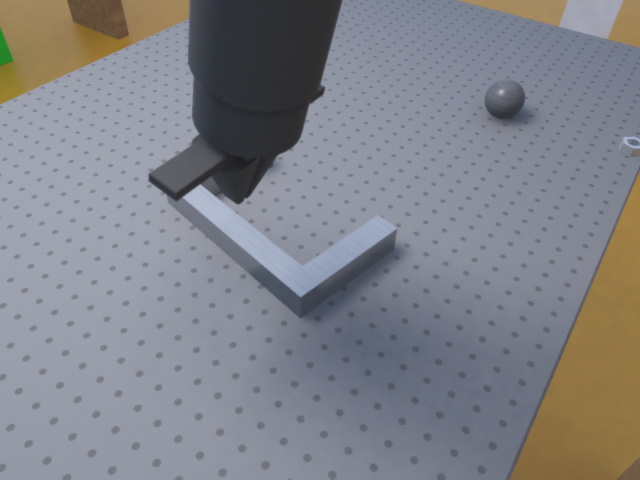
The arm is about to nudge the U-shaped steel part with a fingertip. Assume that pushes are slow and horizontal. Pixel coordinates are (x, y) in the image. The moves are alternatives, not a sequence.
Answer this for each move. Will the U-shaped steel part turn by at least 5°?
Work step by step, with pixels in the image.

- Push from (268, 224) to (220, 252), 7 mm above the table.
Center of mass: (261, 223)
The line of the push goes through the center of mass.
That leaves almost no lever to turn it.
Answer: No

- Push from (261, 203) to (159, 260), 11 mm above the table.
Center of mass: (261, 223)
Looking along the push, its line passes 20 mm right of the center of mass.
Pushing on the right turns it counterclockwise.
Answer: Yes

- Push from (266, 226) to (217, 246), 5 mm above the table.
Center of mass: (261, 223)
Looking along the push, its line passes 2 mm right of the center of mass.
That leaves almost no lever to turn it.
Answer: No
